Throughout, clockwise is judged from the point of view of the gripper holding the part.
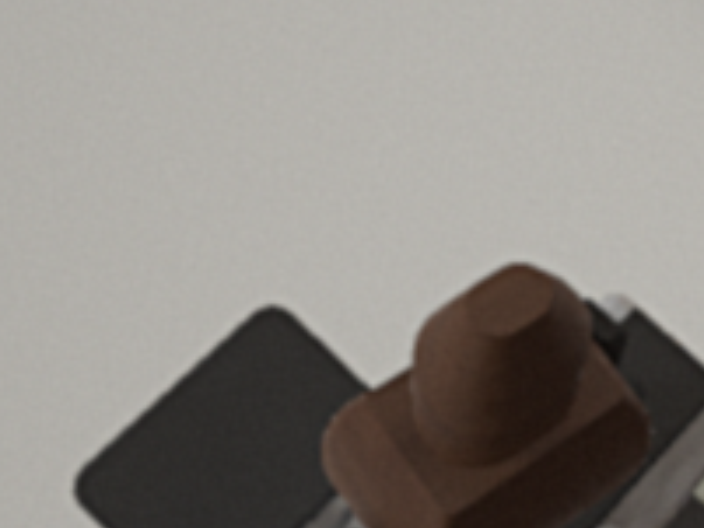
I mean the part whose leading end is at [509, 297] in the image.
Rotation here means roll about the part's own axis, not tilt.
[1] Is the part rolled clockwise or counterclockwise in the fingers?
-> counterclockwise
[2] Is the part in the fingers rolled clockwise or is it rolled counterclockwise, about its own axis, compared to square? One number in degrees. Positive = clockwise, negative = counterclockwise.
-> -12
